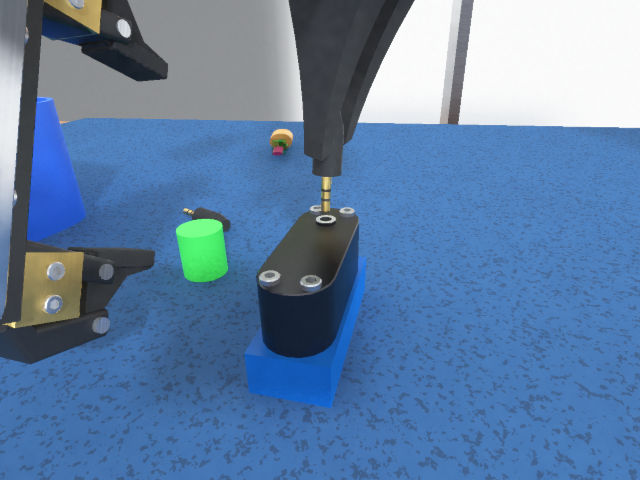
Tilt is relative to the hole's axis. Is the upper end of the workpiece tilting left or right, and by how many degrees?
Right, 3 degrees
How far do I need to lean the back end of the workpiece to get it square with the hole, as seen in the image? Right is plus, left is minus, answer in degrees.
-3°
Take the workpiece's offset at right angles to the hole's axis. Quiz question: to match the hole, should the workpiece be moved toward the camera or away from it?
Toward it
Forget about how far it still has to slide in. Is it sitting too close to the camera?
No
